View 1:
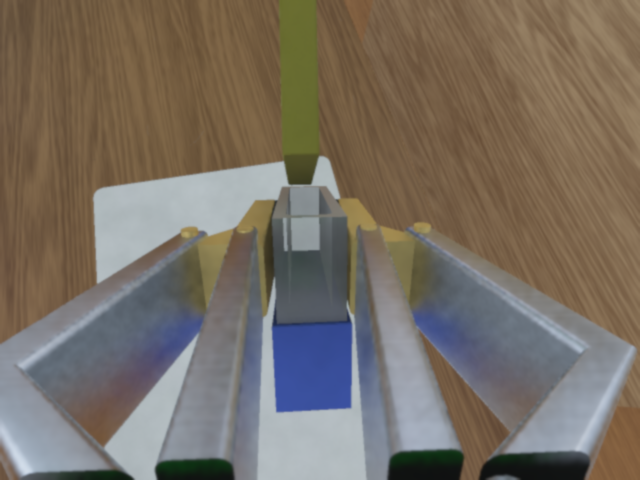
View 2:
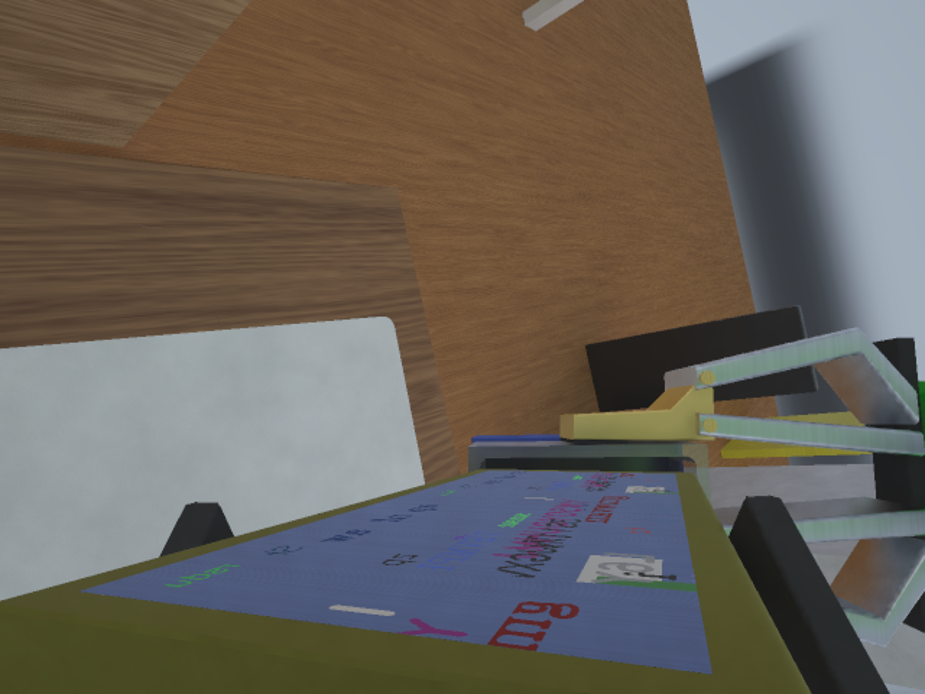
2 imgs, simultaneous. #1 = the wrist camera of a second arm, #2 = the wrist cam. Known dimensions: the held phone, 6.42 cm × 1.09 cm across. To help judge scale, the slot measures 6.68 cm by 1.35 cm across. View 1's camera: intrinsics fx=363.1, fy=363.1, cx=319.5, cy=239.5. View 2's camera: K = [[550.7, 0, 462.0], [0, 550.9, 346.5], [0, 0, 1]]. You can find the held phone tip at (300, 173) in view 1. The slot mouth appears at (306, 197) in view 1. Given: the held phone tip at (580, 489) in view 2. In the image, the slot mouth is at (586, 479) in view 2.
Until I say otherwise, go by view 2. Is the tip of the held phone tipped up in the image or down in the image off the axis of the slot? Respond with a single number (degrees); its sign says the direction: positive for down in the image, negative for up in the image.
0
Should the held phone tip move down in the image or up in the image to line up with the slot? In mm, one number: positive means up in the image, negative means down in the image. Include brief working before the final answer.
Tip at (580, 489), slot at (586, 479)
Gap along the axis ≈ 8.8 mm
Pushed straight in, it lands at (577, 485)
Its miss has a component of 6.4 px down in the image
Scale that way ≈ 3.27 px/mm
Offset = 6.4 / 3.27 = 2.0 mm
Final answer: 2.0
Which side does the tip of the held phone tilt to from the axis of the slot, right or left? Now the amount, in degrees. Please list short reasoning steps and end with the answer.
Tip at (580, 489)
50 mm back along its center line: (546, 517)
If it were straight, that would be at (607, 520)
The difference has a component of 60.2 px left
At about 4.84 px/mm, that's 60.2 / 4.84 = 12.4 mm
Its rear end leans asin(12.4 / 50) = 14° that way, so its tip points right
Final answer: Right, 14°
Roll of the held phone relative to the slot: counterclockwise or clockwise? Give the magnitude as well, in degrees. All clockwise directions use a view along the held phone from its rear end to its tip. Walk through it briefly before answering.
Across its tip, its midline runs from (579, 471) to (581, 506)
Matched to the slot, that would run from (579, 471) to (581, 506)
So it's rolled about 0°
Final answer: 0°
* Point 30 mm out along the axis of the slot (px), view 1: (304, 113)
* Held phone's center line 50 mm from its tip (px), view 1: (297, 39)
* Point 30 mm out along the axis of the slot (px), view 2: (601, 492)
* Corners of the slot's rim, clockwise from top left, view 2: (479, 458), (695, 456), (698, 501), (480, 501)
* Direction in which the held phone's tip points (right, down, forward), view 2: [0.34, 0.12, 0.93]
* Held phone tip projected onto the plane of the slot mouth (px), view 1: (301, 196)
